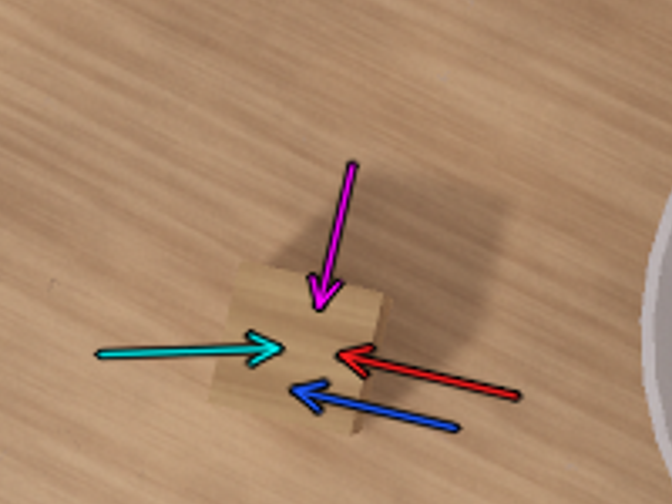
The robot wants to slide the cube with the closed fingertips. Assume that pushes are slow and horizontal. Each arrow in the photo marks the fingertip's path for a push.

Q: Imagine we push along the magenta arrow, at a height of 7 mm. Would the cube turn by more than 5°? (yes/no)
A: no
